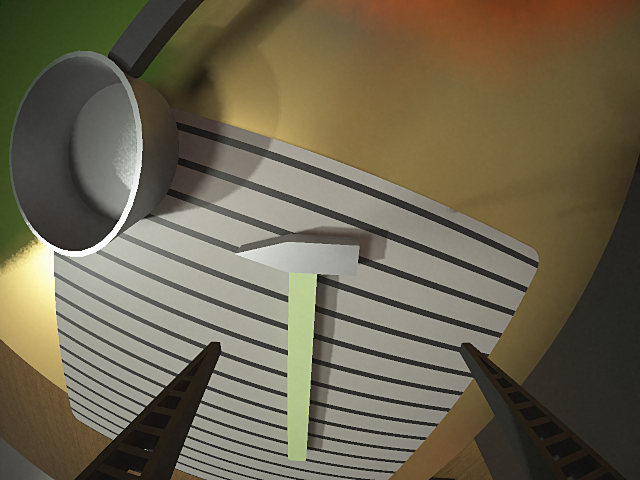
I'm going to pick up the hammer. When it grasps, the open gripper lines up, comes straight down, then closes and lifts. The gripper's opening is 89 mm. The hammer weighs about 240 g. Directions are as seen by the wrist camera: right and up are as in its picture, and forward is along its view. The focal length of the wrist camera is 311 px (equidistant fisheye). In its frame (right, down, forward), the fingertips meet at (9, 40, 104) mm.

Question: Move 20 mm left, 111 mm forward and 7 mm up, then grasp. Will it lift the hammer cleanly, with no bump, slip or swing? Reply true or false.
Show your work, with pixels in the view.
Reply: Open fingertips: (241, 285) and (366, 288)
Their height above the table: 6 mm
Way in: clear.
The fingers overlap it by 9 mm from their tips.
Width at the pads: 18 mm
Once gripped, the pads press on it head-on.
Weight: about 240 g
Center of mass: (306, 277), 9 mm horizontally from the middle of where it's gripped
The pads can hold that.
Answer: true

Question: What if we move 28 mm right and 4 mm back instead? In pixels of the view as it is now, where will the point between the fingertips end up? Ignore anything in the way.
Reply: (424, 352)

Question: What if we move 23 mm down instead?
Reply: (343, 407)
